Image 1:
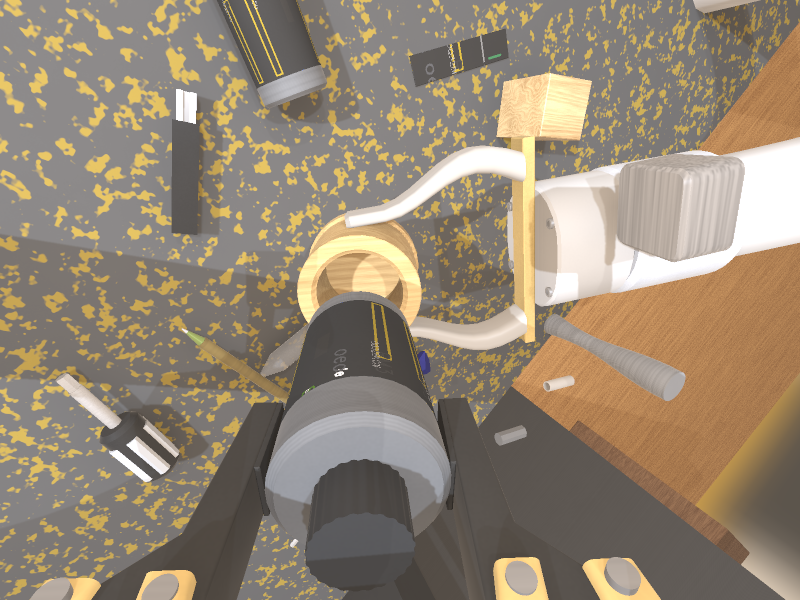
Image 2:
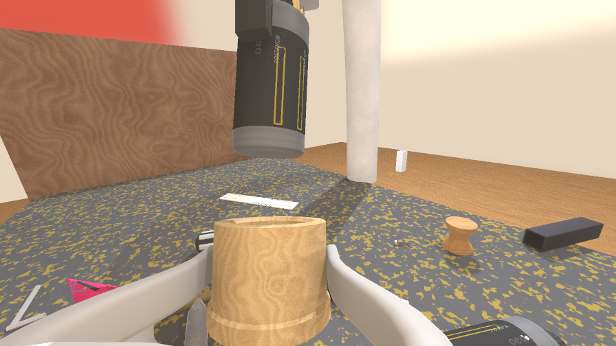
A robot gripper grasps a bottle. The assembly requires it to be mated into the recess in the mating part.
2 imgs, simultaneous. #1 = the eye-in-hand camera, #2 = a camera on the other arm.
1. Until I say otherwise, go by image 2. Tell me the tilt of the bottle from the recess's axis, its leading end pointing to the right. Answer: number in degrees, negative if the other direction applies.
-2
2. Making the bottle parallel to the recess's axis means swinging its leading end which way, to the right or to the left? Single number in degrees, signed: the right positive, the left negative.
2
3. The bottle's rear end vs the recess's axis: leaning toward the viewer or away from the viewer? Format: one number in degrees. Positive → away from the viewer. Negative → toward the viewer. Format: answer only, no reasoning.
-5
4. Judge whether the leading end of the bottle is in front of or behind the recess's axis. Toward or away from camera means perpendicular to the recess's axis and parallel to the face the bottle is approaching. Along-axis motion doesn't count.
In front
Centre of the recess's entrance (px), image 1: (359, 296)
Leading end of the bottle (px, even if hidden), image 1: (358, 337)
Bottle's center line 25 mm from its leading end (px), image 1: (359, 372)
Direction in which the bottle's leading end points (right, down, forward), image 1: [-0.10, -0.35, 0.93]
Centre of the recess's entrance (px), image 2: (272, 220)
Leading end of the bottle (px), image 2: (268, 155)
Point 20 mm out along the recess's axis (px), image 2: (272, 182)
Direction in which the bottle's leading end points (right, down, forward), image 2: [-0.04, 1.00, -0.05]
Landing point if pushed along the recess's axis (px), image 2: (267, 220)
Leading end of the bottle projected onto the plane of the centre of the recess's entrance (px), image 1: (363, 299)
